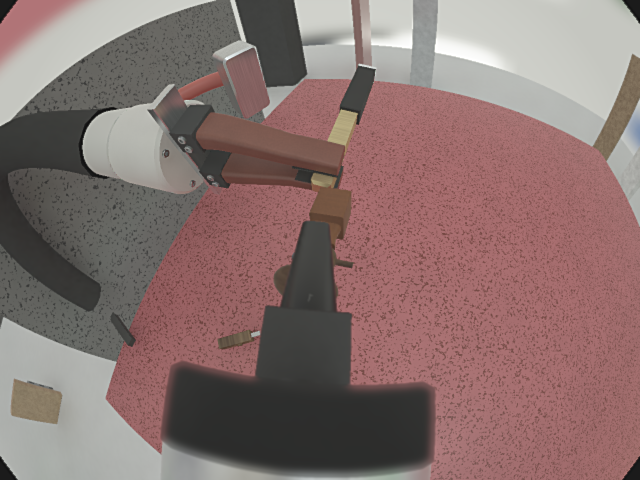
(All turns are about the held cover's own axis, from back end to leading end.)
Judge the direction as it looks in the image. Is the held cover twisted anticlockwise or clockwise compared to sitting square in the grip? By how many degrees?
anticlockwise, 9°
